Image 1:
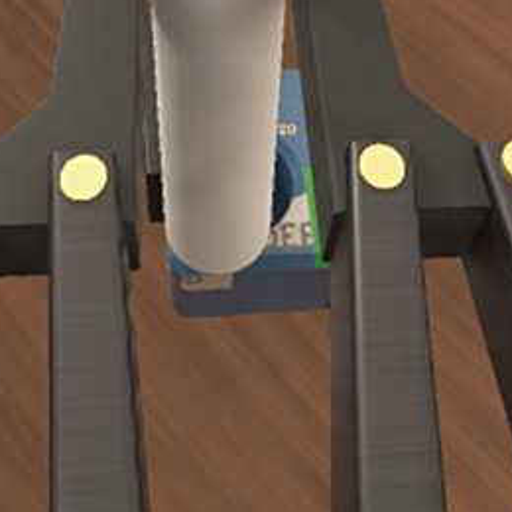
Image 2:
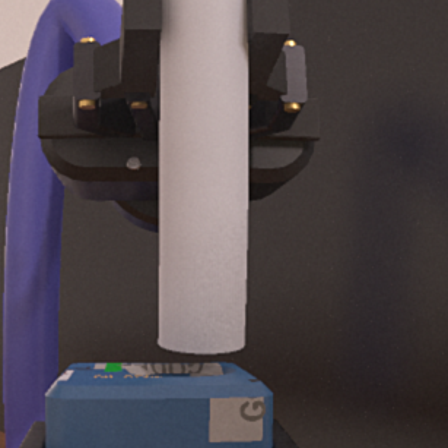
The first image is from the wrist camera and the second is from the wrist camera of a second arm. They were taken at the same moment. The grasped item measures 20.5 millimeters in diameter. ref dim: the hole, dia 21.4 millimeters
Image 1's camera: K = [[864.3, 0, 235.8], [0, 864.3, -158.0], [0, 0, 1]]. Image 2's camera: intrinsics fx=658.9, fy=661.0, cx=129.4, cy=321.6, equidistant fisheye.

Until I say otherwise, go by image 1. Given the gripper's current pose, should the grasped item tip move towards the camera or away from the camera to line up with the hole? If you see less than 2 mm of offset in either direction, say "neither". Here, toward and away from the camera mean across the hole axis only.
Away
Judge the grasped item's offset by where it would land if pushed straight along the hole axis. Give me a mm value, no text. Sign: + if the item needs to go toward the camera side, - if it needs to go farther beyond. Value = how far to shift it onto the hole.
-10.9
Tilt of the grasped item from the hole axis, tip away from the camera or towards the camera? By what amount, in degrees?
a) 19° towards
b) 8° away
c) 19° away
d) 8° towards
d
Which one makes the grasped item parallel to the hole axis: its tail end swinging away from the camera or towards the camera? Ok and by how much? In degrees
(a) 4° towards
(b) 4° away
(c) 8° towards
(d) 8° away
c
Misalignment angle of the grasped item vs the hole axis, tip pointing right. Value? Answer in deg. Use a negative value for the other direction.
1
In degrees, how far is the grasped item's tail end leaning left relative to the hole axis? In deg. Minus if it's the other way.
1
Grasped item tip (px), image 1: (217, 222)
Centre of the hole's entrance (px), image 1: (243, 181)
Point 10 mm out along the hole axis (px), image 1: (245, 159)
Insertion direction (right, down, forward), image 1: [-0.03, 0.71, 0.70]
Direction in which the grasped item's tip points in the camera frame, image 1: [-0.01, 0.81, 0.59]
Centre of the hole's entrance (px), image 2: (179, 369)
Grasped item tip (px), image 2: (201, 343)
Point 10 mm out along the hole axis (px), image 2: (179, 325)
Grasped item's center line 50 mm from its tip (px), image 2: (204, 131)
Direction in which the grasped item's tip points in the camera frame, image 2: [0.00, 0.98, 0.18]
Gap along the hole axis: 5.1 mm
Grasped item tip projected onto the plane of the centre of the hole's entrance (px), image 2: (201, 364)
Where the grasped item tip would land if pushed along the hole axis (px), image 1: (217, 232)
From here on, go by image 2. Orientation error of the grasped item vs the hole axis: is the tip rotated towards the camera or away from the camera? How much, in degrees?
Away, 8°
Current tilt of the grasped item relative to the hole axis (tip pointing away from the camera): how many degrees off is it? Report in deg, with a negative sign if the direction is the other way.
8
